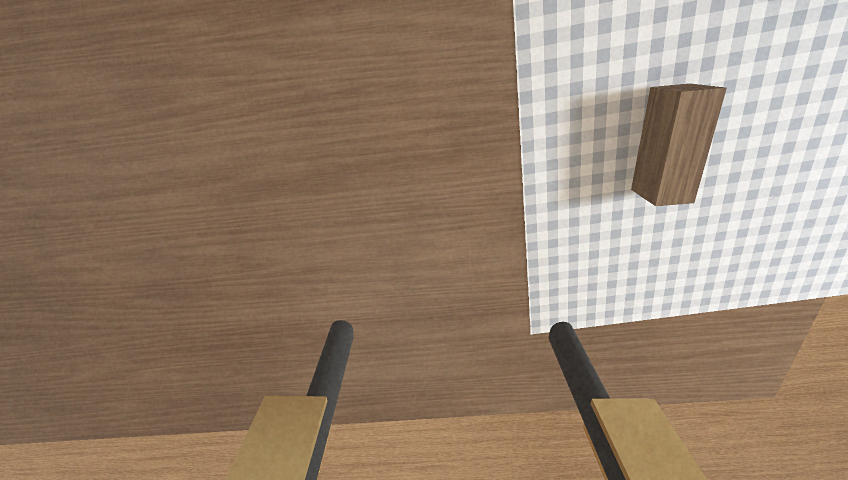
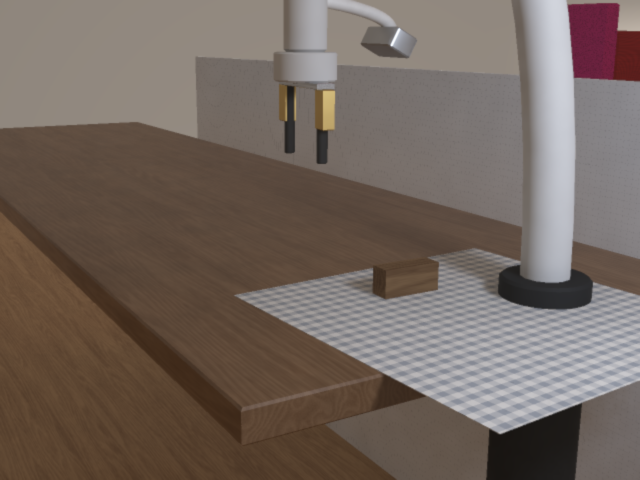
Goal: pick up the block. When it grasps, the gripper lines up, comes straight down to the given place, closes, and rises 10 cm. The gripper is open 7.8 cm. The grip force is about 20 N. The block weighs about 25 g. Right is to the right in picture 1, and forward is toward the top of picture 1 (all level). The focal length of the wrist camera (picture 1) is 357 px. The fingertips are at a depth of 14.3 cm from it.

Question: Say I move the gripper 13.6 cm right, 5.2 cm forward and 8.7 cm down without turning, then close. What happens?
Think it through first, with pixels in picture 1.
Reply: Open fingertips: (623, 148) and (766, 148)
Their height above the table: 3.2 cm
Way in: clear.
Between the pads: nothing. They close 0.3 cm short of it.
Answer: The fingers miss it, and close on air.

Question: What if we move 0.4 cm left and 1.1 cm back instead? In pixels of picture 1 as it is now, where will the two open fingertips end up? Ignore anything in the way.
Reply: (347, 350) and (534, 352)

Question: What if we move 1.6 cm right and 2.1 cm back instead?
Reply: (396, 368) and (578, 369)

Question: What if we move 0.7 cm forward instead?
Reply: (352, 316) and (551, 317)

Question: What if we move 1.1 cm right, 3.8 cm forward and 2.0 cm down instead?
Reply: (380, 222) and (574, 223)
